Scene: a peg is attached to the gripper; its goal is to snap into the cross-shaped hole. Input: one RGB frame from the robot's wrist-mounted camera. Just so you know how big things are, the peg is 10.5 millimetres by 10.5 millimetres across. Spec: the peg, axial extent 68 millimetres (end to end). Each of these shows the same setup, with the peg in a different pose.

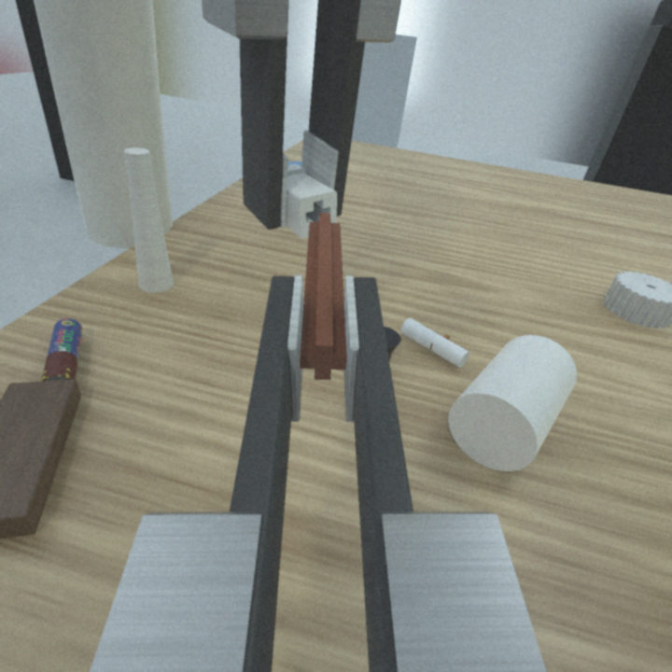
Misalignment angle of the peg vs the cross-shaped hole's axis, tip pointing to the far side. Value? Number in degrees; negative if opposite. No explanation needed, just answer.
25.0

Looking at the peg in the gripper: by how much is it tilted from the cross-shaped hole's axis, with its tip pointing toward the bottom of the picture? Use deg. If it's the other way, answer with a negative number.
-21.0

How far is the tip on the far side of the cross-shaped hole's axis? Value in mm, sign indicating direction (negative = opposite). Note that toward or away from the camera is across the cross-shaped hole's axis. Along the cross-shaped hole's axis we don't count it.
-7

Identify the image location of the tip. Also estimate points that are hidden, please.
(324, 227)

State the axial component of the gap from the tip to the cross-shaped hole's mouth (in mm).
15 mm

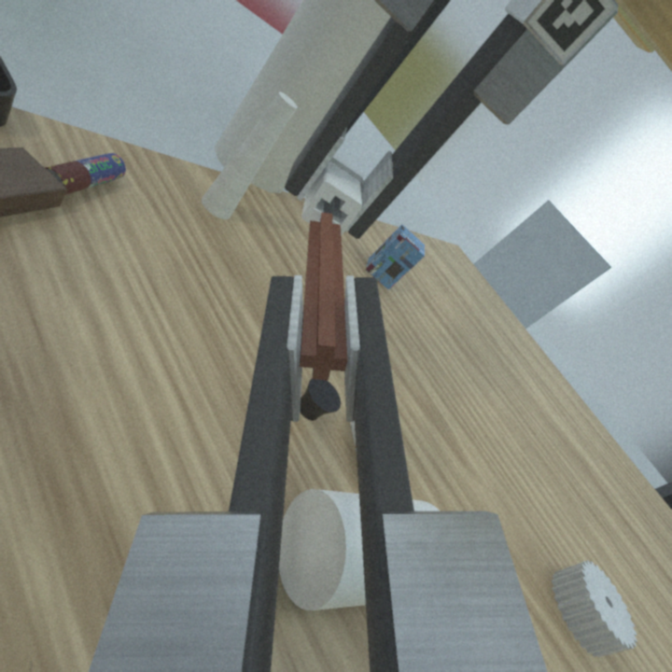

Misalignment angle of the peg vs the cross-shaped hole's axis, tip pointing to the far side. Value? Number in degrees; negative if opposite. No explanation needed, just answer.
-1.3

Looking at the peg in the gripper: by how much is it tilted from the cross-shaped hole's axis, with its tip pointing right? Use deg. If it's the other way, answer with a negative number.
-2.2

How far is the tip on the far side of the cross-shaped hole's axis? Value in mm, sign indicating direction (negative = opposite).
3

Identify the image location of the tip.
(324, 227)

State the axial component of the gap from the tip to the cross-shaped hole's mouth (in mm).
6 mm

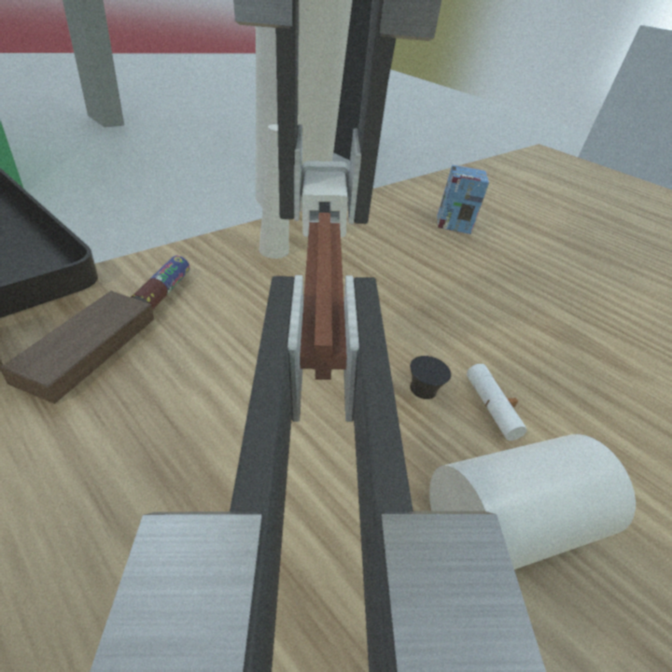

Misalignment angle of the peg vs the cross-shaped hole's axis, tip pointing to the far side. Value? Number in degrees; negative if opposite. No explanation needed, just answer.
0.0

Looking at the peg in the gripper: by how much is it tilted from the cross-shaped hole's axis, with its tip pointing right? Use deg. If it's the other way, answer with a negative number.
0.0

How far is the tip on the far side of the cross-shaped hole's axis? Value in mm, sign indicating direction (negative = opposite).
0

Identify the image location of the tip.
(324, 227)

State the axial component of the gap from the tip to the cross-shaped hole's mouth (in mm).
9 mm

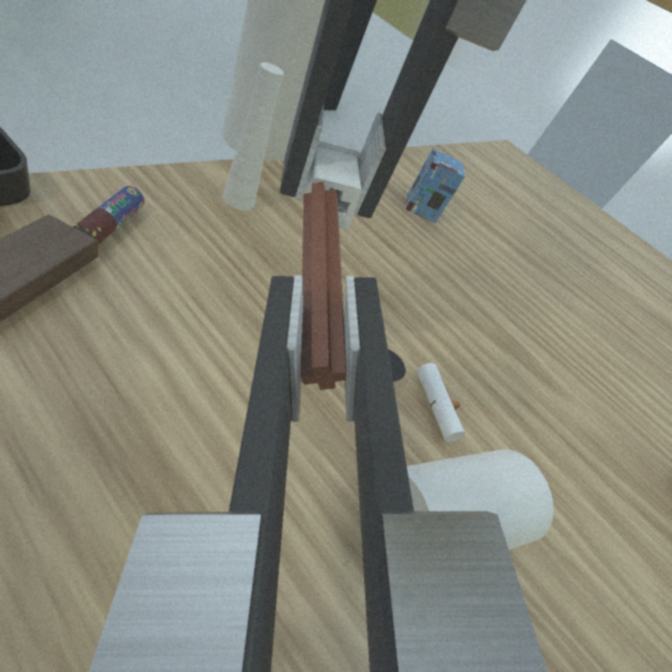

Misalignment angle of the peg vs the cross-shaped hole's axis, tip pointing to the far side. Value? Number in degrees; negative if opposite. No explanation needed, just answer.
-7.6

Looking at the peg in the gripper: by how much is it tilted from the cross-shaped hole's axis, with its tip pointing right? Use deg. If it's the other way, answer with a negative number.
-0.5

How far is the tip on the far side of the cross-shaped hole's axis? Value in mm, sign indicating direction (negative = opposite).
-4

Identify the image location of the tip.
(320, 196)

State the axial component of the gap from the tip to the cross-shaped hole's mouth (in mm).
1 mm

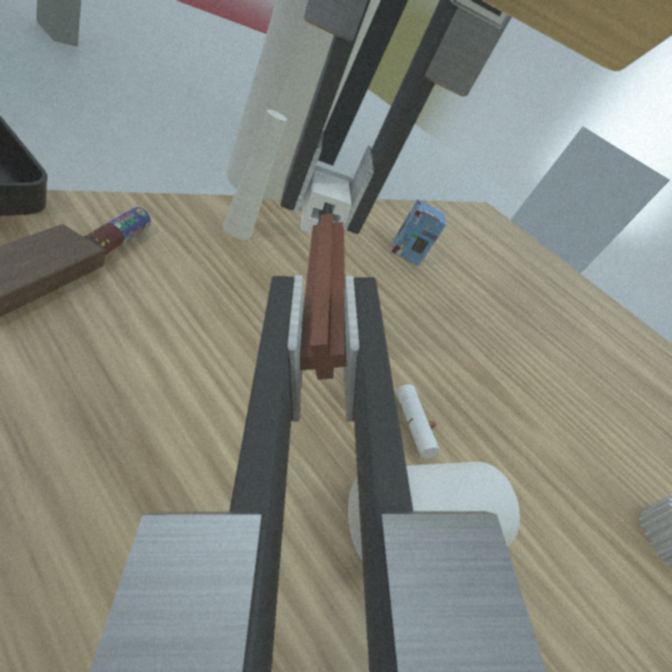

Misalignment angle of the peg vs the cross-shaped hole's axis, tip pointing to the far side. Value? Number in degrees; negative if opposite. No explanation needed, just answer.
0.5

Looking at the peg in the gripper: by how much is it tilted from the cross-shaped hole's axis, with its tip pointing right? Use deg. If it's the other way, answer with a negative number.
1.4

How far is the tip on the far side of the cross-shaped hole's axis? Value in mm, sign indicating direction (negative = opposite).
-4

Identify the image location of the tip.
(328, 228)

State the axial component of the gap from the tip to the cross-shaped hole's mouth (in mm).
18 mm
